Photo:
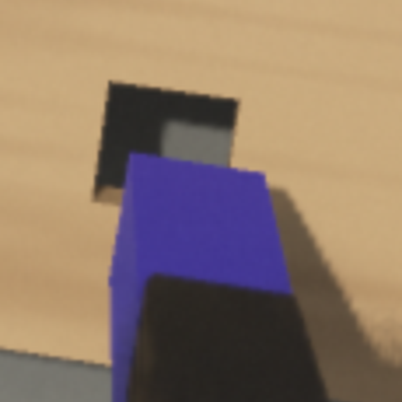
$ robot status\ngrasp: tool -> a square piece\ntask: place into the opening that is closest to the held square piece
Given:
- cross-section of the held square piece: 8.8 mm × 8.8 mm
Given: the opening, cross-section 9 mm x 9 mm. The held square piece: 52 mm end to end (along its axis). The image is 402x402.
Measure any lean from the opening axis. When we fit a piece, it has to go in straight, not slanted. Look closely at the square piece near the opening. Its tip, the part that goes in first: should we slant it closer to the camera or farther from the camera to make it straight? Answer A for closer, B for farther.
A
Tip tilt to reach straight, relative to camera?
3° toward the camera.
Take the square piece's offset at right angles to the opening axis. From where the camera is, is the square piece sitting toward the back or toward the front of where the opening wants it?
back
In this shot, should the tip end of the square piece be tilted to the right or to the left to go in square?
It should be tilted to the right.
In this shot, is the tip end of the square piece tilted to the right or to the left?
It's tilted to the left.
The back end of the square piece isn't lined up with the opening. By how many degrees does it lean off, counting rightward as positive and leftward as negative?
+3°
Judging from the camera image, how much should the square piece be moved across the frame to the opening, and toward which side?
1.7 mm toward the left
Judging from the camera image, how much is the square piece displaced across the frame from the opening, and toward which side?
1.7 mm toward the right
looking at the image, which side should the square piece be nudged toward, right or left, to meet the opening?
left
